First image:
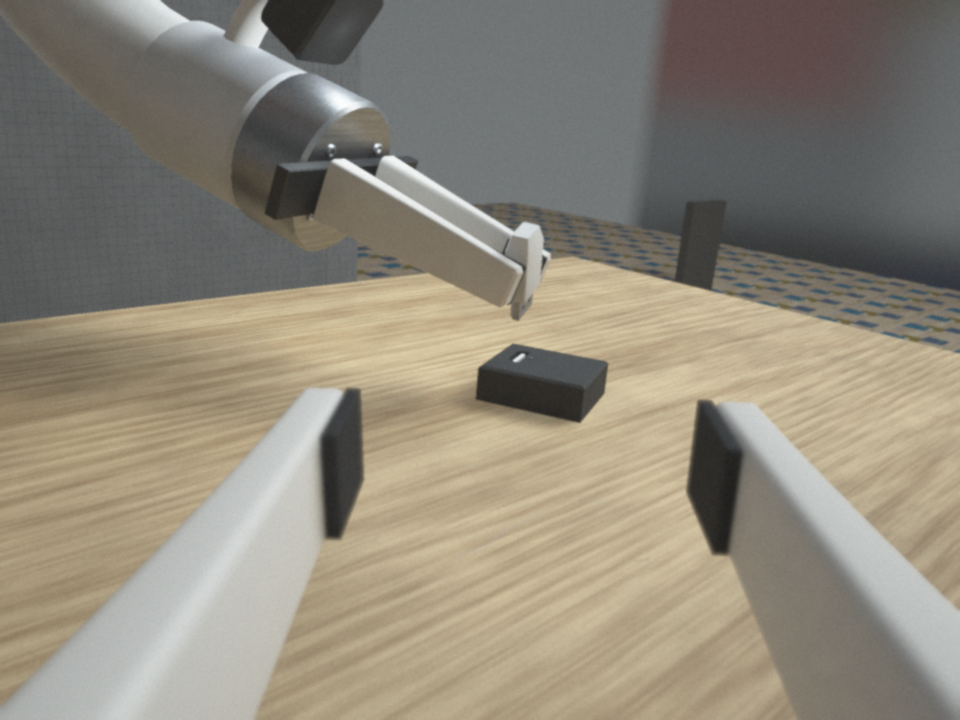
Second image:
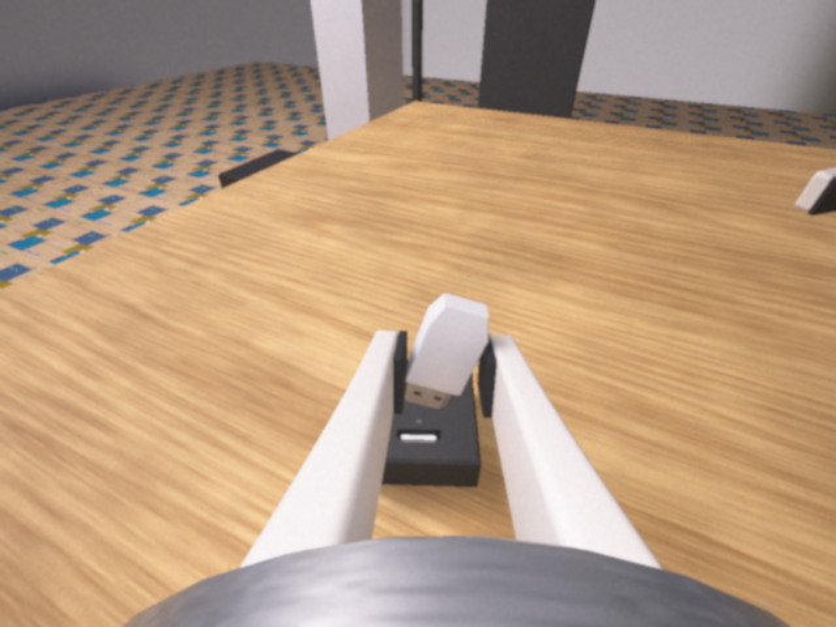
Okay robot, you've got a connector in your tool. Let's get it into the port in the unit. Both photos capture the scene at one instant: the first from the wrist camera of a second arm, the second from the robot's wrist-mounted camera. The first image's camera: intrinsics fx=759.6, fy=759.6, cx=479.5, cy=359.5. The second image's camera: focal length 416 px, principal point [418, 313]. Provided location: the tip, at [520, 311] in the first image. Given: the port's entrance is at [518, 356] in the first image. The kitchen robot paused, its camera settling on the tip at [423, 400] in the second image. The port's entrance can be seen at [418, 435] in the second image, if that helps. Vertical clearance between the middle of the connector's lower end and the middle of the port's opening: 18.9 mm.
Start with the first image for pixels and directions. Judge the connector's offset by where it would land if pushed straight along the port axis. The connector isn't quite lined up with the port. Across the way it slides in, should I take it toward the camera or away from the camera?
away
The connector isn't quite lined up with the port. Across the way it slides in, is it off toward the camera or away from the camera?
toward
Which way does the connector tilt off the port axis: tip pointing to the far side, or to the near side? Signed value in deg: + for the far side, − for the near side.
18
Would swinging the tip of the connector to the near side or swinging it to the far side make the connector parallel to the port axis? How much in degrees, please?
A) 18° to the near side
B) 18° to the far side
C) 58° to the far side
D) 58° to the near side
A
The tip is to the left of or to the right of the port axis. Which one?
Left
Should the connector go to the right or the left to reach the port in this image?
The right
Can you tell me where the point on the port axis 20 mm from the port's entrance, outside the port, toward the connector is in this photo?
[523, 308]
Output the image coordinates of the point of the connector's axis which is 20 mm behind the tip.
[523, 267]
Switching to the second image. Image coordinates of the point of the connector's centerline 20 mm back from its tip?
[445, 350]
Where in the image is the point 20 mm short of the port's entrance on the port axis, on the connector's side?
[418, 396]
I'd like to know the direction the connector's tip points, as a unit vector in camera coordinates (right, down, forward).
[-0.30, 0.79, 0.54]
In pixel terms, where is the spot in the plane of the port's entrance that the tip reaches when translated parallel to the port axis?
[422, 437]
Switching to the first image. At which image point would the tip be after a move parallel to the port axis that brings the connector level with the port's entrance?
[516, 356]
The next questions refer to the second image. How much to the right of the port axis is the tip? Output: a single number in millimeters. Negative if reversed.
1.3
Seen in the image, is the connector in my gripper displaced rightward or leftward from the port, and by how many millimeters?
Rightward, 1.3 mm
